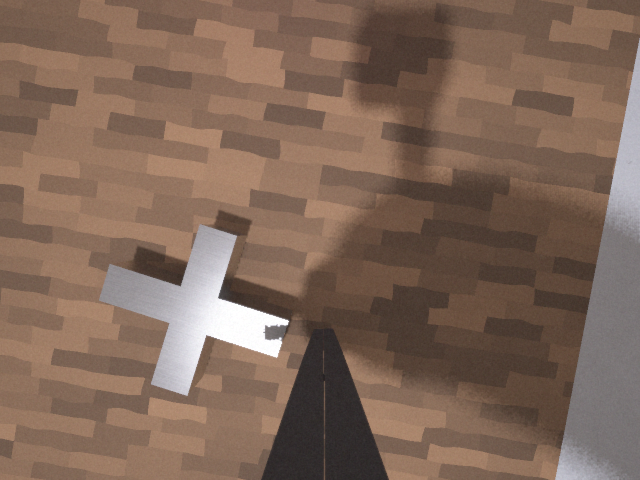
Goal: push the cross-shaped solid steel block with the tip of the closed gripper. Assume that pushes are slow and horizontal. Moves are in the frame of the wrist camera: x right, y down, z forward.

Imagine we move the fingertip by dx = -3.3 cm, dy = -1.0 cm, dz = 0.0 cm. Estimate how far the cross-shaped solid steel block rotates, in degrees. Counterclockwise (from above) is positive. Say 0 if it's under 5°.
0

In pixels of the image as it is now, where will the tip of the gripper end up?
[257, 323]

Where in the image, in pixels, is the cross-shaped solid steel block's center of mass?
[201, 305]

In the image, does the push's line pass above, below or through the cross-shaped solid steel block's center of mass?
Through it
